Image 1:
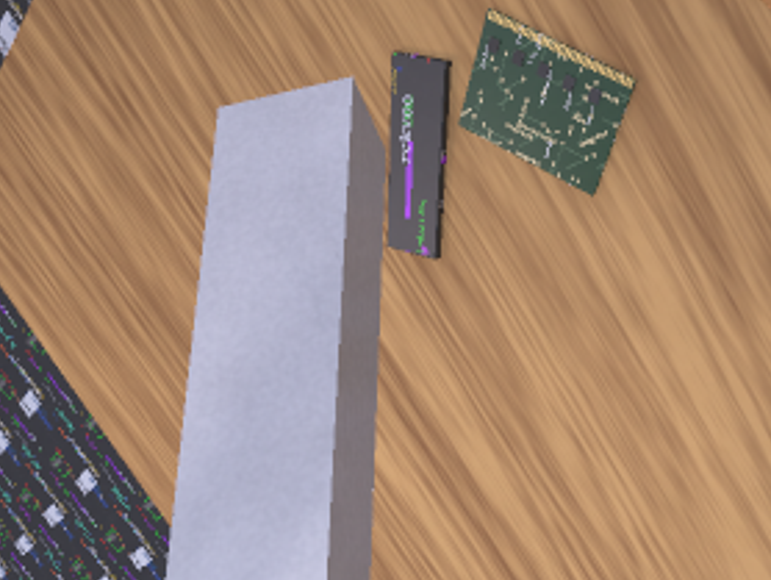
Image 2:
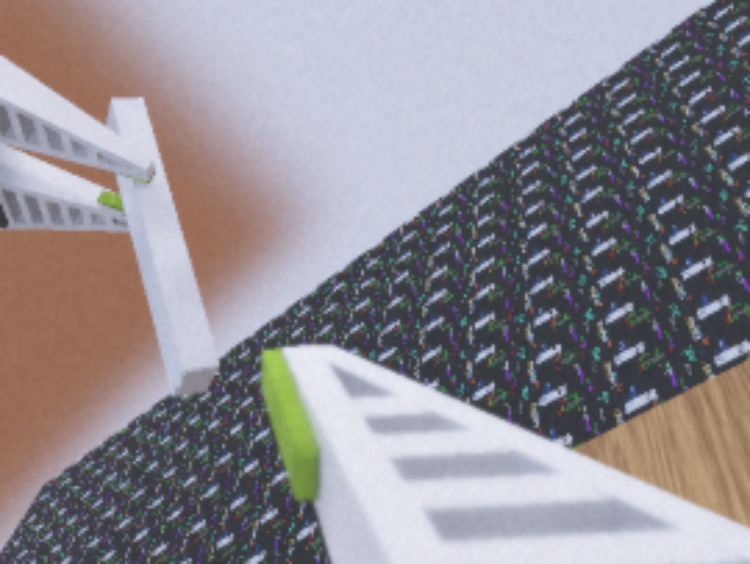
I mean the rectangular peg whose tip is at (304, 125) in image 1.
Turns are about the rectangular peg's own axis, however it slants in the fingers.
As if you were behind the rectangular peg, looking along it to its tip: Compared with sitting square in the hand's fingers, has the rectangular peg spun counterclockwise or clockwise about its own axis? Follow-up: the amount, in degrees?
counterclockwise, 15.3°

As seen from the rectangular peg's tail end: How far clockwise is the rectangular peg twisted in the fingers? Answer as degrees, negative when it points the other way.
-15.3

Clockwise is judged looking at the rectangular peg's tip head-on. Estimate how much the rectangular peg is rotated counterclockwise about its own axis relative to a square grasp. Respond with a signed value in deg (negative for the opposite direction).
-15.3

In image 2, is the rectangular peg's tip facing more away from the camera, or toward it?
toward
